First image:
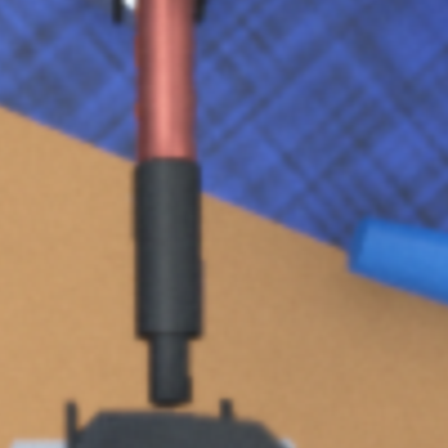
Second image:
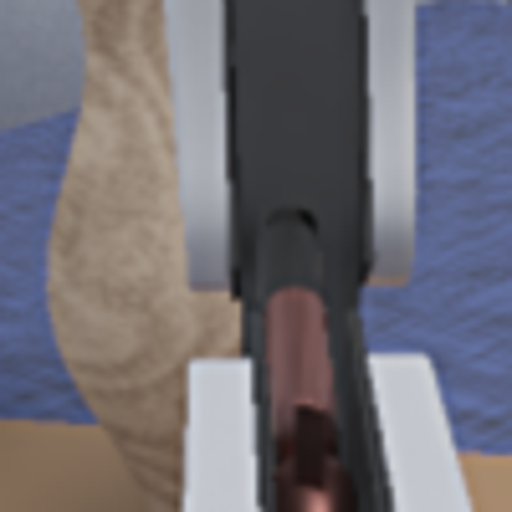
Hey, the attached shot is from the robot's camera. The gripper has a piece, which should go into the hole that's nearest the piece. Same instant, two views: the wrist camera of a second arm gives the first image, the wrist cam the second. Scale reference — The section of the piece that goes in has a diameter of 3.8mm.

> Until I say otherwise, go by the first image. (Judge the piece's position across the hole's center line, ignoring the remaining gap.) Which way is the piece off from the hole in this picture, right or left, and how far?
Right, 1 mm

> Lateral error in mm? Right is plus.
1 mm

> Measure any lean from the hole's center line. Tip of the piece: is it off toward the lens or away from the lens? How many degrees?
Toward the lens, 8°

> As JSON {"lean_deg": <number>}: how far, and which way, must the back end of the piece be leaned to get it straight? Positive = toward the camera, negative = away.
{"lean_deg": 8}

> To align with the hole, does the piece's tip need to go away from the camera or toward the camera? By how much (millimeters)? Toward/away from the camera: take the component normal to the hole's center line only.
1 mm away

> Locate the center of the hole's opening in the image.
(154, 414)

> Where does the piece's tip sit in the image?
(170, 404)

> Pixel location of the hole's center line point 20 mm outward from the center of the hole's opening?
(152, 182)

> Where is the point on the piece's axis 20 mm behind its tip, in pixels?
(166, 179)

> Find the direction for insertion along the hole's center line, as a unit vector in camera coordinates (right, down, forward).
[0.01, 1.00, 0.06]

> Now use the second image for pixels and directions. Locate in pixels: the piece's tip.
(285, 223)

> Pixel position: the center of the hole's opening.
(297, 228)

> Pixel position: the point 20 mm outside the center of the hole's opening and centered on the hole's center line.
(308, 292)

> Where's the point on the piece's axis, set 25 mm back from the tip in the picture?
(296, 343)

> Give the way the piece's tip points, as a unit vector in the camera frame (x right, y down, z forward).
[-0.03, -0.52, 0.85]

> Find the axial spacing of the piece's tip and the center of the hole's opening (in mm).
1

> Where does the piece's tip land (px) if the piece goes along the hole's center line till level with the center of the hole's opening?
(284, 221)

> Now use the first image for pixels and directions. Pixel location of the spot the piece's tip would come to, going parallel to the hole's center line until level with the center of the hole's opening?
(170, 413)

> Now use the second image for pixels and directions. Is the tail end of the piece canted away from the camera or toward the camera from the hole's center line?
Away

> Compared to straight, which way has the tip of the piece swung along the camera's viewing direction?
Toward the camera

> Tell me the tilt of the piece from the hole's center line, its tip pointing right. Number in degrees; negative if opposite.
1

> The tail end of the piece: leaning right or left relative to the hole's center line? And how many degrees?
1° left
